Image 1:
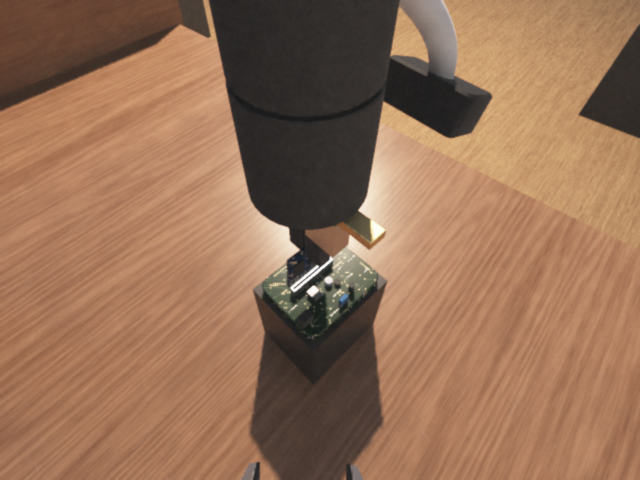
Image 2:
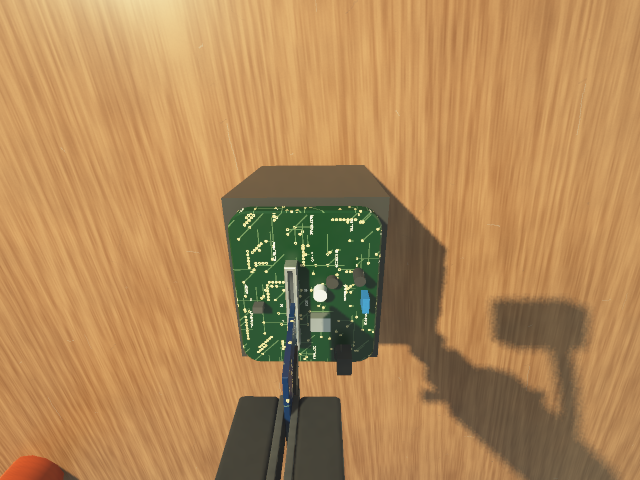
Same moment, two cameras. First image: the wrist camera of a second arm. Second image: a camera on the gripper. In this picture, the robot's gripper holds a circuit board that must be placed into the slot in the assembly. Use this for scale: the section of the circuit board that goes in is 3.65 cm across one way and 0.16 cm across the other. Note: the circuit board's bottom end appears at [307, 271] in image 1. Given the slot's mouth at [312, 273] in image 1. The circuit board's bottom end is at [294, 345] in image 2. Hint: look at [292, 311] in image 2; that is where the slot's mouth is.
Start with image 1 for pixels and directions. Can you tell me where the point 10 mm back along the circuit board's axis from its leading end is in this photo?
[308, 263]

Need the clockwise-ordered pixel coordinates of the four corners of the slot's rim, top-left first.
[292, 288], [329, 257], [331, 259], [294, 289]

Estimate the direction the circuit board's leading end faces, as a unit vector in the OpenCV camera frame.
[-0.05, 0.59, 0.81]

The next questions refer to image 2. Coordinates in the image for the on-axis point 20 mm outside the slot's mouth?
[286, 346]

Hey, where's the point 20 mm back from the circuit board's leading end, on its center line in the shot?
[291, 389]

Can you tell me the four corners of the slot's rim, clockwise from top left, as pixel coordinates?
[287, 270], [292, 270], [296, 348], [291, 348]

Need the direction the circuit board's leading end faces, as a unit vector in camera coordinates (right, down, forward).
[-0.03, -0.35, 0.93]

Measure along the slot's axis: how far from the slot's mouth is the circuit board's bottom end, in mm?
12.3 mm

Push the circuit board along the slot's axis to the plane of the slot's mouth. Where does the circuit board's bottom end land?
[297, 324]

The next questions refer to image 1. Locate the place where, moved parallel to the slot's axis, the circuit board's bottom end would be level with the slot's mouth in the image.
[308, 280]

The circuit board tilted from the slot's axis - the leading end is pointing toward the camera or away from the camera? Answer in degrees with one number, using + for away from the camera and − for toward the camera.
1

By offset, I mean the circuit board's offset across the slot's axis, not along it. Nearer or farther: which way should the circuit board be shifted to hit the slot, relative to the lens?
Farther

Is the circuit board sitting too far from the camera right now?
No

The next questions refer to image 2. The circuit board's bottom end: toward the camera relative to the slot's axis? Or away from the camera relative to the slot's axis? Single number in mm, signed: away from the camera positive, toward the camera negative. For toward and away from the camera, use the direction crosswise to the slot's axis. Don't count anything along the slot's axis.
5.6

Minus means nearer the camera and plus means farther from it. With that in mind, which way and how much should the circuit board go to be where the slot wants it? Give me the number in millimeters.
-5.6 mm
